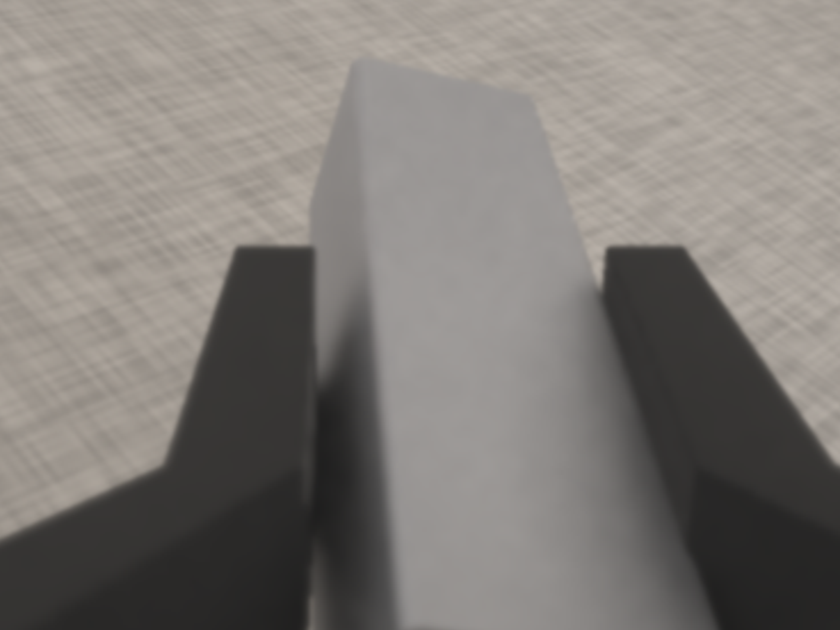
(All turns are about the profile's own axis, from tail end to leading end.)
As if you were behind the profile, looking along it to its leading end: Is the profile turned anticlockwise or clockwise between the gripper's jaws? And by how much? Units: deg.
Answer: Clockwise, 15°
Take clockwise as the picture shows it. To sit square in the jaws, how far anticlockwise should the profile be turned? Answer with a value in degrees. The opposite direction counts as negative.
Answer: 15
